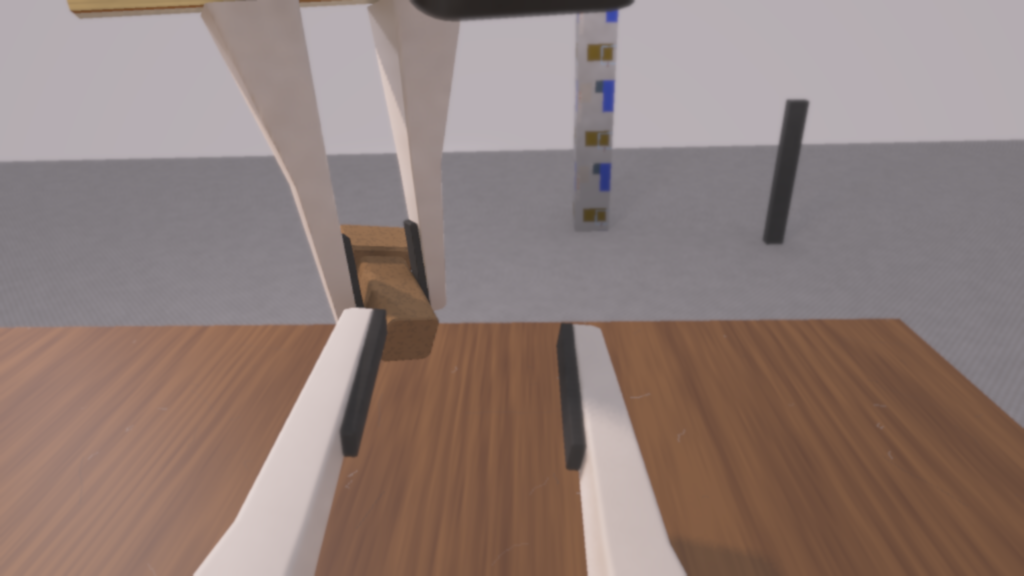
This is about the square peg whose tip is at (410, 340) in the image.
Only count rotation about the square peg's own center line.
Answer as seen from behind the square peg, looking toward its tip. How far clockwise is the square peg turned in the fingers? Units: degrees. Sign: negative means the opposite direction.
-15
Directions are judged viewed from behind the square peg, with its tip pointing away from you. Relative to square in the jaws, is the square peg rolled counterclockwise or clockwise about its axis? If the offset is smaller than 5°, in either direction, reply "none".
Counterclockwise
